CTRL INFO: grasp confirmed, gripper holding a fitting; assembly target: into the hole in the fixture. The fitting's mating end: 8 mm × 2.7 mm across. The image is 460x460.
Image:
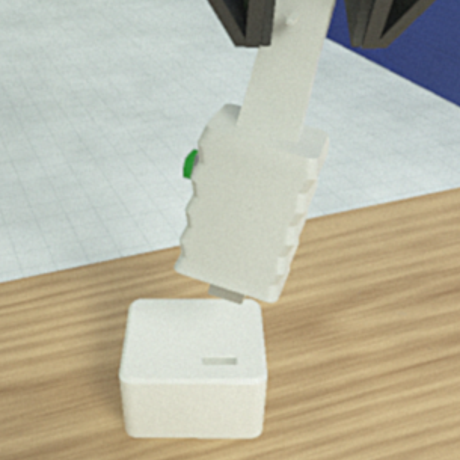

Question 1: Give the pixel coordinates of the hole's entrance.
(219, 360)

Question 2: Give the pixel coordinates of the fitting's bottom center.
(226, 296)

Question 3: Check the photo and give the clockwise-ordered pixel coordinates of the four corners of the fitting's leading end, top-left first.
(211, 288), (243, 299), (240, 305), (208, 294)

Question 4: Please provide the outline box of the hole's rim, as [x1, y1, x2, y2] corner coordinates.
[202, 356, 235, 364]

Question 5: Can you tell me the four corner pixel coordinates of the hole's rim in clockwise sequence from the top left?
(202, 356), (235, 356), (235, 364), (202, 364)

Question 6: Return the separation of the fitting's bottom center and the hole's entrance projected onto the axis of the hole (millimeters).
20 mm

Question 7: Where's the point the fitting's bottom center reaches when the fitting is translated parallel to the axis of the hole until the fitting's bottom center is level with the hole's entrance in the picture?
(223, 365)

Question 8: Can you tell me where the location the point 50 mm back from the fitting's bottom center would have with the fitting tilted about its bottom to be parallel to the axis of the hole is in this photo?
(233, 46)

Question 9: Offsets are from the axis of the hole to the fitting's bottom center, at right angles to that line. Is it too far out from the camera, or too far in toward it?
Too far in toward the camera, 2 mm.

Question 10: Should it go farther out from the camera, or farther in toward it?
Farther out from the camera, 2 mm.

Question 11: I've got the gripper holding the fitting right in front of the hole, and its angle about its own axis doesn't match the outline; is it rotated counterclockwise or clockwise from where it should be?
It's rotated 16° clockwise from where it should be.

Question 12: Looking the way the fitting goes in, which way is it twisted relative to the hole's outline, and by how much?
Clockwise, 16°

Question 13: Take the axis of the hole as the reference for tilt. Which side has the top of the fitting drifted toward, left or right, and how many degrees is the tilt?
Right, 11°

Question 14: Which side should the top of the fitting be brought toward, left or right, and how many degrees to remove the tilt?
Left, 11°
